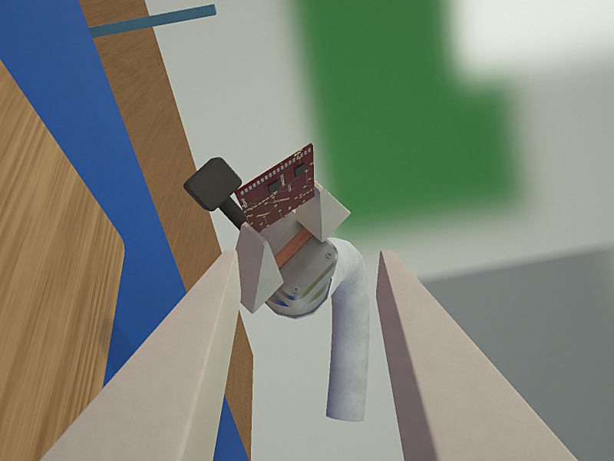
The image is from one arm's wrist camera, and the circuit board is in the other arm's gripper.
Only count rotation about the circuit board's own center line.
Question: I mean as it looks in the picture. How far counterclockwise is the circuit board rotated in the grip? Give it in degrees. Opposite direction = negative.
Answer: -12
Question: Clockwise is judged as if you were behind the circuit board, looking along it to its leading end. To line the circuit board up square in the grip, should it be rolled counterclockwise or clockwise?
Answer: Clockwise
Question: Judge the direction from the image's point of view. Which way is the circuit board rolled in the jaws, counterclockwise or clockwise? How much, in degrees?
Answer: 12 degrees clockwise
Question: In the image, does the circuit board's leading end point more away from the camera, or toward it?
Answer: Toward
